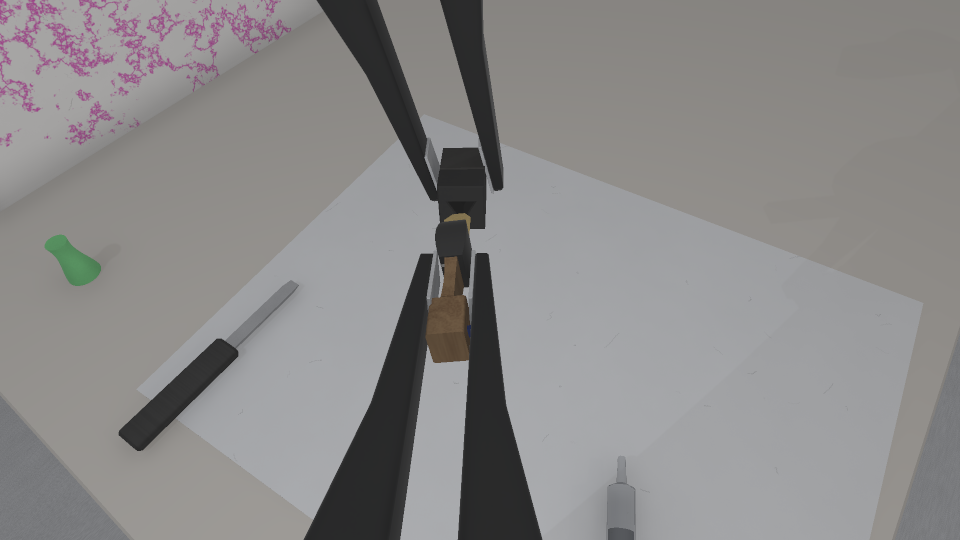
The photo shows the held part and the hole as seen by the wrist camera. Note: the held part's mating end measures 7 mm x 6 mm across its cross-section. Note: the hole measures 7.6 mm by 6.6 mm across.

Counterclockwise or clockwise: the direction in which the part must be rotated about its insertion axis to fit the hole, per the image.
clockwise
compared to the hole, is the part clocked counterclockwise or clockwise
counterclockwise
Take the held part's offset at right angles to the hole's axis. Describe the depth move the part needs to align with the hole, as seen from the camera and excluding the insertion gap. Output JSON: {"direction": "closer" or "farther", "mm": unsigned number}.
{"direction": "farther", "mm": 4.4}
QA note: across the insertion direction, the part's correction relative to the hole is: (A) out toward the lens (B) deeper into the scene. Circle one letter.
B
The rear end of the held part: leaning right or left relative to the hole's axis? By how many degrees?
0.5 degrees right
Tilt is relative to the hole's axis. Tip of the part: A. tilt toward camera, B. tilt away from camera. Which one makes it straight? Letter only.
B
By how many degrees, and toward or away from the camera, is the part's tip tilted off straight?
2.6 degrees, toward the camera.
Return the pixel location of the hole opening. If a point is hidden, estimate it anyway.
(461, 208)
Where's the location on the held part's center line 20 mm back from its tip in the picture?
(455, 266)
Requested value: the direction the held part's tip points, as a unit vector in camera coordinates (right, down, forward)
[0.02, -0.66, 0.75]
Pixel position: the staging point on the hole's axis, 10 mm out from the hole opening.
(459, 229)
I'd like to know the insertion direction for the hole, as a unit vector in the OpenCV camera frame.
[0.03, -0.63, 0.78]
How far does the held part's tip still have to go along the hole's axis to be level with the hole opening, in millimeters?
10.5 mm
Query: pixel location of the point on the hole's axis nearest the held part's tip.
(459, 230)
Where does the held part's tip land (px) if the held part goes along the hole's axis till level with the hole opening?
(461, 195)
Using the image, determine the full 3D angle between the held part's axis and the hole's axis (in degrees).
2.7
